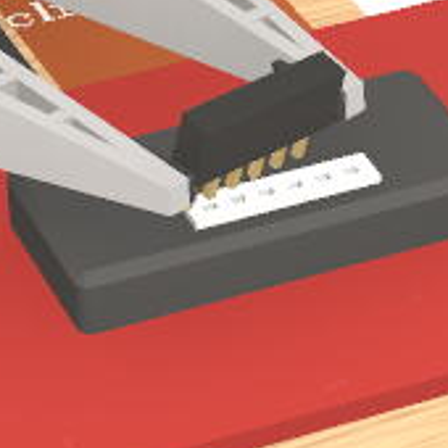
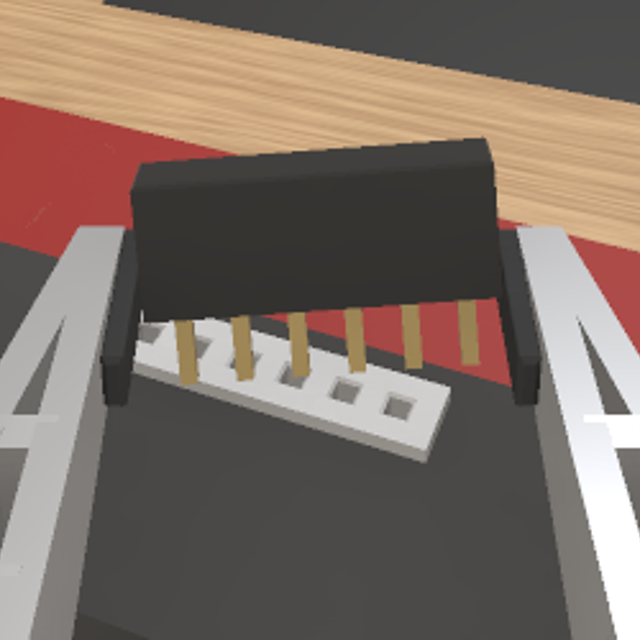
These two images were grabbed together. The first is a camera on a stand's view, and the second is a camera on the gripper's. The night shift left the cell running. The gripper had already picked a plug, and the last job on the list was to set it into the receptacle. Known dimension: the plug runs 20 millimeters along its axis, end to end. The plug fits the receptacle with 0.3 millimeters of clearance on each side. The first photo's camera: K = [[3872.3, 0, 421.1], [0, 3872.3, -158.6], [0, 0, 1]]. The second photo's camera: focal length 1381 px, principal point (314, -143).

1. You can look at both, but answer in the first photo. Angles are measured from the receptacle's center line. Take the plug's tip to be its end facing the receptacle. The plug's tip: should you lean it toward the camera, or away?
toward
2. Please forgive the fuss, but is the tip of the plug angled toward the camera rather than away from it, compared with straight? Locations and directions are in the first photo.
No
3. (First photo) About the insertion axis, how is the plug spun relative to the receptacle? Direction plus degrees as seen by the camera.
CCW 21°
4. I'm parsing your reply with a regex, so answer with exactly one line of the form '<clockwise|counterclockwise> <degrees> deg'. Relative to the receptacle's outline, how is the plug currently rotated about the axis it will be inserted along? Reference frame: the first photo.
counterclockwise 21 deg
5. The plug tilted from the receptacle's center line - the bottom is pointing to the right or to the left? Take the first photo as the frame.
left
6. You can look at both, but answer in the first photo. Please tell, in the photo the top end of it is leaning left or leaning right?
right
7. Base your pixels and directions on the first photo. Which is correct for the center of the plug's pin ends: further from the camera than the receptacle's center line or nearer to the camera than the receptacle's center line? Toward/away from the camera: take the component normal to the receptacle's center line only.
nearer
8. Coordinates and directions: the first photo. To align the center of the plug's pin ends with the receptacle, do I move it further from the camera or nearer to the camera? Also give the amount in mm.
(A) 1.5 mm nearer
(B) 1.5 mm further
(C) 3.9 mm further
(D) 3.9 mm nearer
B
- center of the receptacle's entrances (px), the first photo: (280, 187)
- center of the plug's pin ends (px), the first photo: (242, 180)
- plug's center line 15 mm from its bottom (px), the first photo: (260, 112)
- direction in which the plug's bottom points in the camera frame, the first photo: [-0.22, 0.79, 0.56]
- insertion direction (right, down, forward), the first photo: [0.02, 0.88, 0.47]
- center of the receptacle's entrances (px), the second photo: (268, 367)
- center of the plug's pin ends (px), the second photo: (329, 370)
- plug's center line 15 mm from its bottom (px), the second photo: (316, 213)
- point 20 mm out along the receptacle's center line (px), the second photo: (265, 193)
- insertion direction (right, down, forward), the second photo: [0.00, 0.91, 0.41]
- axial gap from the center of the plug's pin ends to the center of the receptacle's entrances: 2.7 mm
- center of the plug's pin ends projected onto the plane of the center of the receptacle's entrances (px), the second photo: (329, 392)
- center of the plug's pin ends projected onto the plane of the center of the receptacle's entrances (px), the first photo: (243, 194)
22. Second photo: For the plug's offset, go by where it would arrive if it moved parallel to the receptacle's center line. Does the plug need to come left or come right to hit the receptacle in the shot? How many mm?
Left, 5.6 mm
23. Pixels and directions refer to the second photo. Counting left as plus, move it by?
5.6 mm
